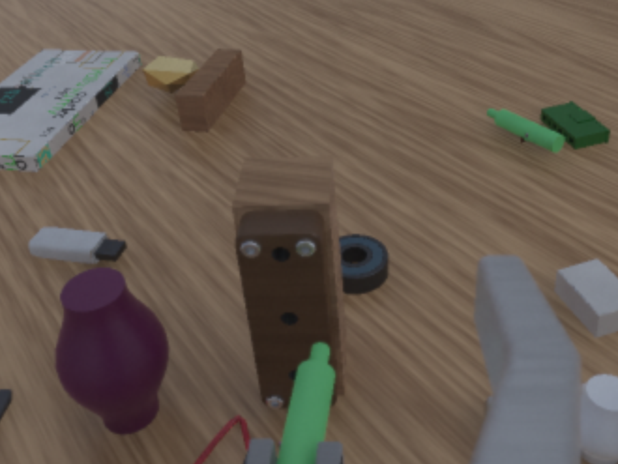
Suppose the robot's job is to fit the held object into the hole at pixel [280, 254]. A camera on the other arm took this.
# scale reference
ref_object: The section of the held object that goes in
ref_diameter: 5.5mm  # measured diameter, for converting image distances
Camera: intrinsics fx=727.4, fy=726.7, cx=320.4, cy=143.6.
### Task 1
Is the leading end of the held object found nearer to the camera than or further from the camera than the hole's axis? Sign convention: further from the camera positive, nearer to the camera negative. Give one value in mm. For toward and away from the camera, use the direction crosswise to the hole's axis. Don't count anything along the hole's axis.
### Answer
13.0
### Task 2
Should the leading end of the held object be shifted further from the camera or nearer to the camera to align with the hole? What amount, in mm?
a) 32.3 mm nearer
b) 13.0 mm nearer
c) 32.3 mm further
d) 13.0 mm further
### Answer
b
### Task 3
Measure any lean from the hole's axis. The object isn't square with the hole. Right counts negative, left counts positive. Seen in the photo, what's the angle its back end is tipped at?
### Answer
5°
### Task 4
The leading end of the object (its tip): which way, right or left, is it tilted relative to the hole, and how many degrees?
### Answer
Right, 5°
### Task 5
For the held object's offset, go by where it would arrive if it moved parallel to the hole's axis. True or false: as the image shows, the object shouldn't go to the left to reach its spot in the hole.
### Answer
False
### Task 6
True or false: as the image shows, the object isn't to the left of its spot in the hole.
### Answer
True
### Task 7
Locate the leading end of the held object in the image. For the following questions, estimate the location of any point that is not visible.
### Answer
(321, 348)
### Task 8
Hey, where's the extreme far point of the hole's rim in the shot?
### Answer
(280, 261)
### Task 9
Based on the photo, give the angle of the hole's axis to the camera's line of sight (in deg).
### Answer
41°
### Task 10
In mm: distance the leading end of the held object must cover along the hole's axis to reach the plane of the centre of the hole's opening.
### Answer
26.7 mm
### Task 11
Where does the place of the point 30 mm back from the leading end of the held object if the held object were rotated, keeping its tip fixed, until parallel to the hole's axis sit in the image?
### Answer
(315, 432)
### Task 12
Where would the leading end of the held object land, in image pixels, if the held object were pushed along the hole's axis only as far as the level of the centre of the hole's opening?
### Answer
(325, 288)
